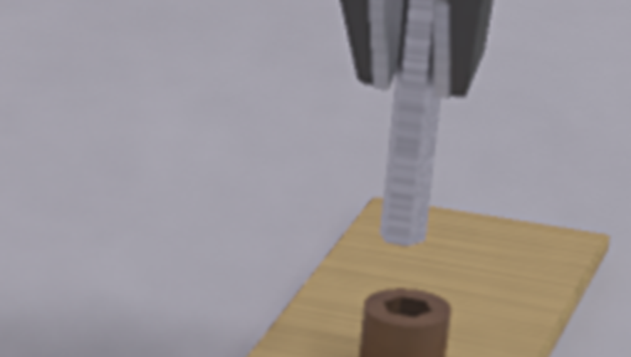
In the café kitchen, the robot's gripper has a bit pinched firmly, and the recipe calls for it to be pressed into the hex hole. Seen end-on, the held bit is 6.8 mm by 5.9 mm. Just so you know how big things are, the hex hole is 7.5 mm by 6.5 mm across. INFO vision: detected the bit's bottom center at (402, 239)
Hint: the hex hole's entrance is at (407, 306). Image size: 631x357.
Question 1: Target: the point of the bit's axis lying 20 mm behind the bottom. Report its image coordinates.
(415, 112)
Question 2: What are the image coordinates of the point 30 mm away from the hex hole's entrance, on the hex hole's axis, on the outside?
(428, 117)
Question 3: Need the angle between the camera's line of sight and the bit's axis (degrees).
66
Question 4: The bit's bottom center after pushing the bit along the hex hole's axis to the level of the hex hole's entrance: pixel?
(396, 293)
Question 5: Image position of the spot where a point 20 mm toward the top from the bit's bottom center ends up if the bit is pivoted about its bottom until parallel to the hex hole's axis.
(415, 112)
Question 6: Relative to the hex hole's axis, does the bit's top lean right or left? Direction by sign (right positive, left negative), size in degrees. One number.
0
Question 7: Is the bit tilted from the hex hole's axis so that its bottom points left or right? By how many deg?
0 degrees
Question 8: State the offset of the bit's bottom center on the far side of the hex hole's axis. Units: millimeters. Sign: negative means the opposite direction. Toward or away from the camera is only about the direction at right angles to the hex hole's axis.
4
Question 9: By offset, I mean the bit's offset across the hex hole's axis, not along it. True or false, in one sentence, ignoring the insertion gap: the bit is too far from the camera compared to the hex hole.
True, it is too far from the camera.
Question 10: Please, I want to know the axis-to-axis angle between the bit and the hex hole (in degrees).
0
